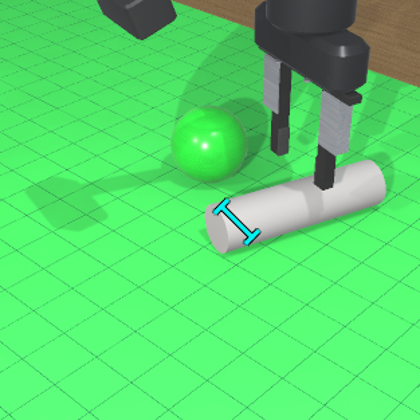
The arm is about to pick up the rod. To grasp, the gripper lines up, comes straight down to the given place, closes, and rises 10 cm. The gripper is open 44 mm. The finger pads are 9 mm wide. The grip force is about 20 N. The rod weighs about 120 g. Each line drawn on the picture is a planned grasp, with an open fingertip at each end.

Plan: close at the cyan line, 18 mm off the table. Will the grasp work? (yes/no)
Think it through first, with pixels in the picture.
Open fingertips: (221, 206) and (252, 237)
Way in: clear.
The fingers overlap it by 18 mm from their tips.
Width at the pads: 35 mm
Once gripped, the pads press on it about 5° from head-on.
Weight: about 120 g
Center of mass: (297, 204), 51 mm horizontally from the middle of where it's gripped
The pads can hold that.
Answer: yes
